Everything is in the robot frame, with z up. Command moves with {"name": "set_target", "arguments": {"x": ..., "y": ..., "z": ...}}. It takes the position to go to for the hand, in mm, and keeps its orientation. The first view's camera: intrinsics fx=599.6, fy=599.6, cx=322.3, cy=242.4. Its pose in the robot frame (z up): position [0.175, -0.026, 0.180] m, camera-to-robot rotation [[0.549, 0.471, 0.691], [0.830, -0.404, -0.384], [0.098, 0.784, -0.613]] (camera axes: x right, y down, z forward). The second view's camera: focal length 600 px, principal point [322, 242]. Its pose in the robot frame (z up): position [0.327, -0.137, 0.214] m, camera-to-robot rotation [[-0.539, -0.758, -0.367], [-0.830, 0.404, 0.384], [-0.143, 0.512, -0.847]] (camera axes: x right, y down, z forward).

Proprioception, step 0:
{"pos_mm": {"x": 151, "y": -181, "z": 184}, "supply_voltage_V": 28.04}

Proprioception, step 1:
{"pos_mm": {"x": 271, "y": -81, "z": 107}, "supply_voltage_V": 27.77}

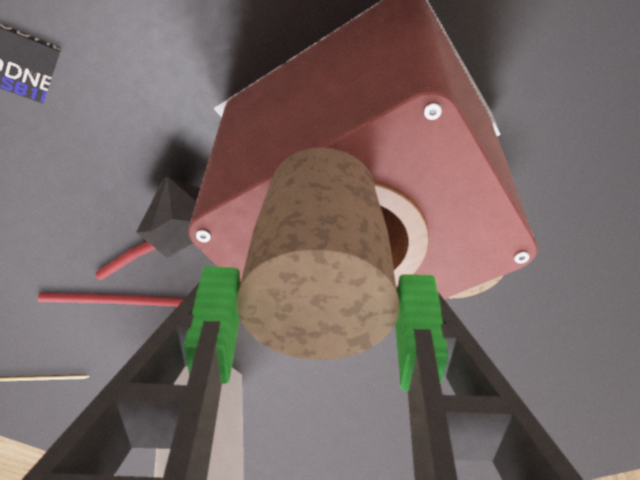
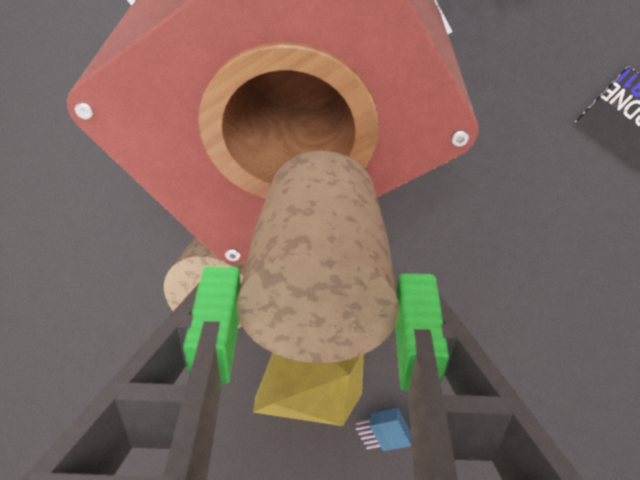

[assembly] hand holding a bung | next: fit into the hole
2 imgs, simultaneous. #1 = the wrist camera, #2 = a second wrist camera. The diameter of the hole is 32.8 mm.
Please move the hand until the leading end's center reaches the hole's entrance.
{"name": "set_target", "arguments": {"x": 291, "y": -85, "z": 111}}
